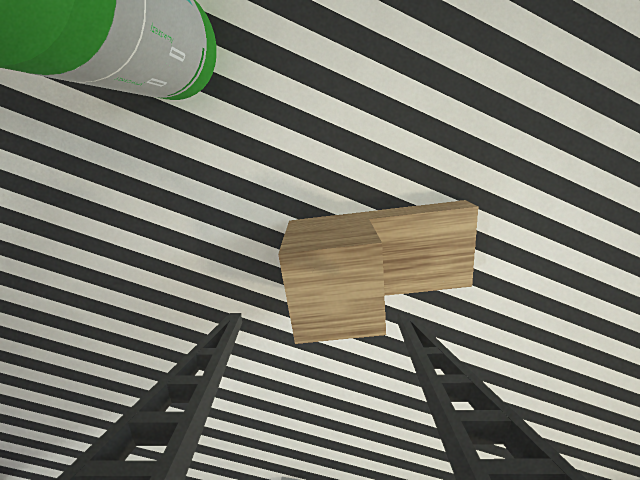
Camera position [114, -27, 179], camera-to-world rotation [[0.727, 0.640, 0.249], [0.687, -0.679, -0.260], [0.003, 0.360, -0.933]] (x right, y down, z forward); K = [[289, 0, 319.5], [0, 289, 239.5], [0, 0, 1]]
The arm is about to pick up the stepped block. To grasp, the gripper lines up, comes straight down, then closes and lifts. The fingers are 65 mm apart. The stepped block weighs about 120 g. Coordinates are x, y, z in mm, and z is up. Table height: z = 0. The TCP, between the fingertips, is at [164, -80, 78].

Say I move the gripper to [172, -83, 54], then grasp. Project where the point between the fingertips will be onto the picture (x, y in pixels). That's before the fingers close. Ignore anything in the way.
[327, 299]

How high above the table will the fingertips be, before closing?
54 mm

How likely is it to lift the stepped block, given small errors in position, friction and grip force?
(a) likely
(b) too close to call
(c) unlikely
b

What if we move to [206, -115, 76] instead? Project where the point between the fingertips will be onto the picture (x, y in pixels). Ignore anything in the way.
[333, 406]

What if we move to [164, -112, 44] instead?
[280, 315]

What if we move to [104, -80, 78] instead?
[199, 222]

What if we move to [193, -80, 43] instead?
[357, 309]

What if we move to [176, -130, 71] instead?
[268, 384]

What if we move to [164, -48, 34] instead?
[361, 229]

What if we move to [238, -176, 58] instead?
[300, 457]

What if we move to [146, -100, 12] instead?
[278, 256]
